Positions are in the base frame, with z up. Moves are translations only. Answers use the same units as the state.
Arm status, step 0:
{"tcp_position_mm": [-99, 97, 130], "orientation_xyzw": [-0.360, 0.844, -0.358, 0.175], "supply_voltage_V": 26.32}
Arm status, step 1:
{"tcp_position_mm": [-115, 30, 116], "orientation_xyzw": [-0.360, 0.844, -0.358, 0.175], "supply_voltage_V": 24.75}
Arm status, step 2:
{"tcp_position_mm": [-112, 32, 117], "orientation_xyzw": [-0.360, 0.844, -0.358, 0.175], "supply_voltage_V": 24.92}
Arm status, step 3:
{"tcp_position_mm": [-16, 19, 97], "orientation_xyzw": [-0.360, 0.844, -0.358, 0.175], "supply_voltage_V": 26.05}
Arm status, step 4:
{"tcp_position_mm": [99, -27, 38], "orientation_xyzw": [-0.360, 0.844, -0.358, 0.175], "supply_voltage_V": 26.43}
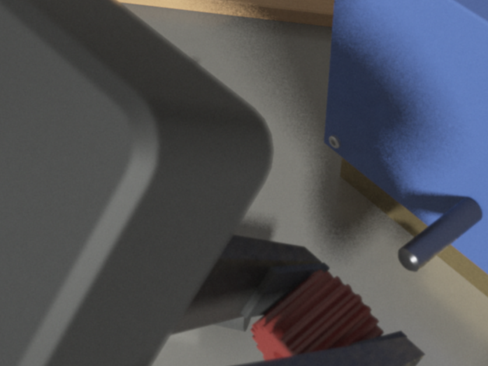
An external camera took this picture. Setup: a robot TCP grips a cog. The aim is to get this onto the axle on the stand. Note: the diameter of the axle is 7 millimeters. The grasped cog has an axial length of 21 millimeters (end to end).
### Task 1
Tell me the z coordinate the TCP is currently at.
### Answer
38
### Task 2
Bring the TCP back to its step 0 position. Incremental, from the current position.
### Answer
[-198, 124, 92]
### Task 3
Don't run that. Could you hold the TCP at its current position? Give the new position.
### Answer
[99, -27, 38]
